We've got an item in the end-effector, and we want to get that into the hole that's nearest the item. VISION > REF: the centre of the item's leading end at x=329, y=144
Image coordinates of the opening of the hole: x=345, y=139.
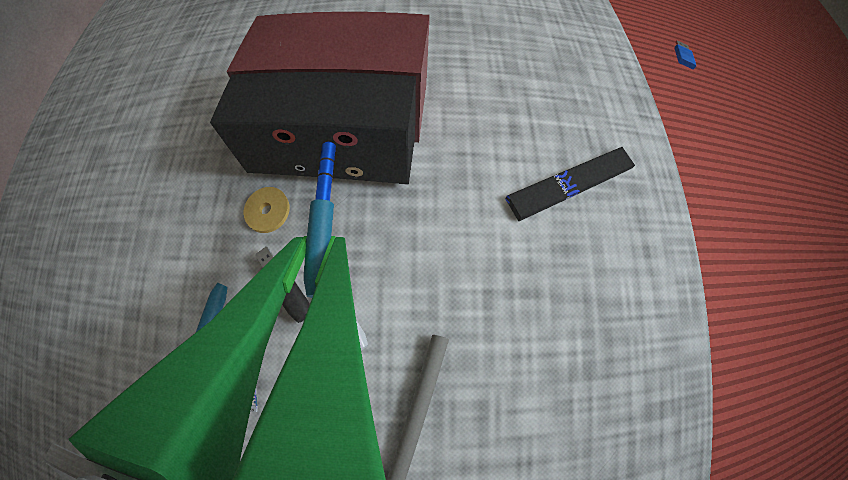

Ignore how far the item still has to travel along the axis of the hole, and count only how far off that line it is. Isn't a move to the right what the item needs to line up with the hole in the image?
Yes
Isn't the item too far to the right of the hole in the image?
No
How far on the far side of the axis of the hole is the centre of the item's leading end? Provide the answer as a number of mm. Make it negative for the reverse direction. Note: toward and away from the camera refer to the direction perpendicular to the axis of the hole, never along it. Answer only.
-5.2
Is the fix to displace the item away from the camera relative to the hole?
Yes
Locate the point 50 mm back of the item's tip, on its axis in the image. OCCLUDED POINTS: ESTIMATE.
x=318, y=250
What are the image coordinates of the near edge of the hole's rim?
x=346, y=135
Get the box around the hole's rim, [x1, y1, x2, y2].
[338, 134, 352, 143]
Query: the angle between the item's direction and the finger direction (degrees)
40°
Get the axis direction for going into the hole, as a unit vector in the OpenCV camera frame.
[0.10, -0.94, 0.32]
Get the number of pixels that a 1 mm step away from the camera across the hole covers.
1.1
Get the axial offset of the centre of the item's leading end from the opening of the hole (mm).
8.0 mm
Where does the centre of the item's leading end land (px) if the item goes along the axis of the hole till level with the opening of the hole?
x=332, y=130
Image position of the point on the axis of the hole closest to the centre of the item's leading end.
x=342, y=153
